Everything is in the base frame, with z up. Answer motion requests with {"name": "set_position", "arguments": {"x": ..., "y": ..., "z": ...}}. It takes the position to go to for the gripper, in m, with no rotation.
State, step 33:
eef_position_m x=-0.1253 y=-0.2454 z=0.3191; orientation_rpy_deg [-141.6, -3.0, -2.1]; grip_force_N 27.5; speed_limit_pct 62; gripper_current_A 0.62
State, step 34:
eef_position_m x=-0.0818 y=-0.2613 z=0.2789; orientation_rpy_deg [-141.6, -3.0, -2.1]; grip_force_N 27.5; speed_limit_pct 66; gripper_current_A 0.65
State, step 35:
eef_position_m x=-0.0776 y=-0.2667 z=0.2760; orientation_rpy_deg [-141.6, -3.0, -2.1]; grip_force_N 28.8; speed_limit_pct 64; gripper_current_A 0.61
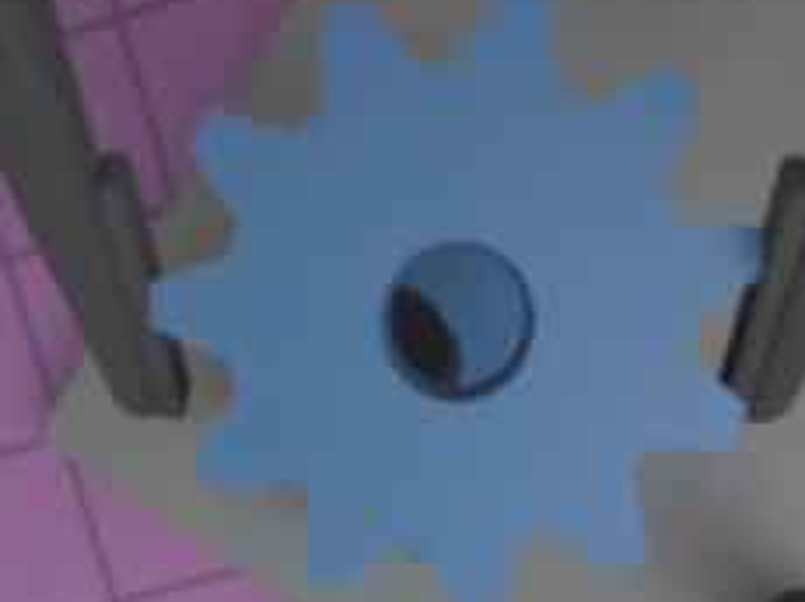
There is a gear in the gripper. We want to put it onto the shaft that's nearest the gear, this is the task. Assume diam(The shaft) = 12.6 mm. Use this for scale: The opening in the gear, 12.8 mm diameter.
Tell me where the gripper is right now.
x=-0.0776 y=-0.2667 z=0.2760
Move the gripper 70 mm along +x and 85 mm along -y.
{"name": "set_position", "arguments": {"x": -0.0076, "y": -0.3517, "z": 0.2760}}
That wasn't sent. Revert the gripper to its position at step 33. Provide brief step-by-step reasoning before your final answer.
Now at x=-0.0776 y=-0.2667 z=0.2760
Move by x=-0.0477 y=0.0213 z=0.0431
x: -0.0776 - 0.0477 = -0.1253
y: -0.2667 + 0.0213 = -0.2454
z: 0.2760 + 0.0431 = 0.3191
Final answer: {"name": "set_position", "arguments": {"x": -0.1253, "y": -0.2454, "z": 0.3191}}
